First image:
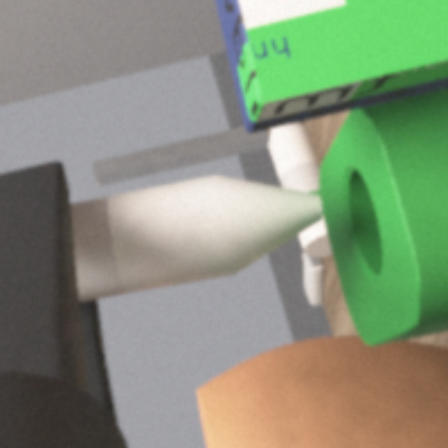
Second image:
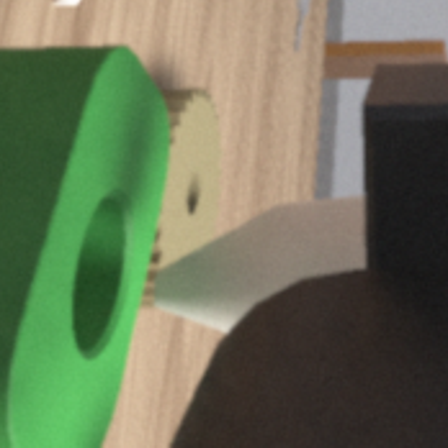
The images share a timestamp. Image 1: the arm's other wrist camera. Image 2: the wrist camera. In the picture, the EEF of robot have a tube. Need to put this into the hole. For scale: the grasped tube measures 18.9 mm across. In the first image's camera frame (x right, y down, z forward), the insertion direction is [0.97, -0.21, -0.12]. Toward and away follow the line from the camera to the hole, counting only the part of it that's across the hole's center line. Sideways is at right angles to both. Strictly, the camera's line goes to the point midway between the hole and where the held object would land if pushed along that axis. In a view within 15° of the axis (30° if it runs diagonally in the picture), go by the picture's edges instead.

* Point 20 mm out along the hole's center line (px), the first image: (250, 247)
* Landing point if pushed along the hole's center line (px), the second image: (112, 289)
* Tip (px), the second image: (158, 288)
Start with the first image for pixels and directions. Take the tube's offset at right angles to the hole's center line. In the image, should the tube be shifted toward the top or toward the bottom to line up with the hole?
Toward the bottom
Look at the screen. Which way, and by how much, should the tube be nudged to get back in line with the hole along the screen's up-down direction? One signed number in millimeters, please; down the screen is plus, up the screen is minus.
+4.4 mm
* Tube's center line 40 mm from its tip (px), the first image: (103, 247)
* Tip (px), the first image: (319, 207)
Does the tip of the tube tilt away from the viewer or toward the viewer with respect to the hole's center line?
Toward
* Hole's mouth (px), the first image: (361, 223)
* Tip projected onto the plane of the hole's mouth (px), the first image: (356, 199)
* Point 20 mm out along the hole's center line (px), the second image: (247, 267)
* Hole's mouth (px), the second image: (105, 271)
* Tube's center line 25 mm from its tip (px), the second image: (334, 268)
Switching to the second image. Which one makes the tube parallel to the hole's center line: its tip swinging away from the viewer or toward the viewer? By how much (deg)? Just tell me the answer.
Away, 5 deg
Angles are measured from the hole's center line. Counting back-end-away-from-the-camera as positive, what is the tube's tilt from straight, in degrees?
5 degrees
